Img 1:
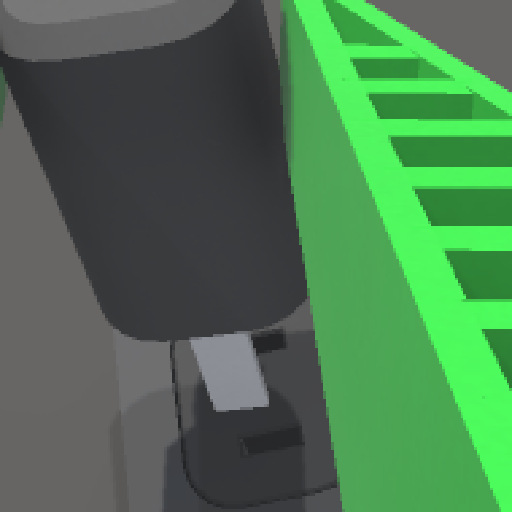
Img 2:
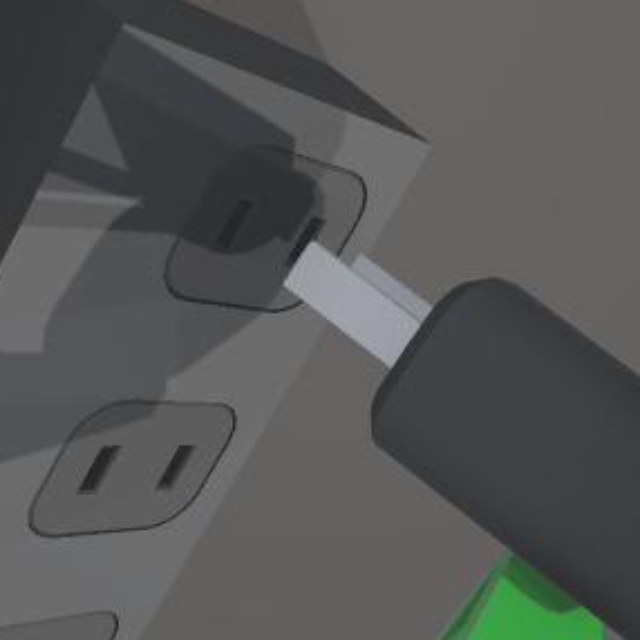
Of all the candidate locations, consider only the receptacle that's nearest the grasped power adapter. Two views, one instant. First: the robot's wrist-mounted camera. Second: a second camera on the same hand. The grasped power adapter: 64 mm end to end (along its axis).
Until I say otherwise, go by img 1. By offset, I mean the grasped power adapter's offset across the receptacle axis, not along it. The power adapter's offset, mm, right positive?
-1 mm
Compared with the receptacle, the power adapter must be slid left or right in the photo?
Right
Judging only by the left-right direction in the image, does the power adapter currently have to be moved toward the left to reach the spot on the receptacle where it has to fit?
No
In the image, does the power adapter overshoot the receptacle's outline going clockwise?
Yes.
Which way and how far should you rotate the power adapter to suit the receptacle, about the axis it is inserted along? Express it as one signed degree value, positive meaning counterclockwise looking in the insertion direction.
+6°
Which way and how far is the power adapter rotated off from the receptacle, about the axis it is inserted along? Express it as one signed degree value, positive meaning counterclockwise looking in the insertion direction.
-6°
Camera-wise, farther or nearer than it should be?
Farther
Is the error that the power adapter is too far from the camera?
Yes
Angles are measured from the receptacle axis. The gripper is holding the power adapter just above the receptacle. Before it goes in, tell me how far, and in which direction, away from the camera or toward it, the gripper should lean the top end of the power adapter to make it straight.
10 degrees, toward the camera
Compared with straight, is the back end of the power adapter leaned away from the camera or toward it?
Away from the camera
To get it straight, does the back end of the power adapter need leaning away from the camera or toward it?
Toward the camera
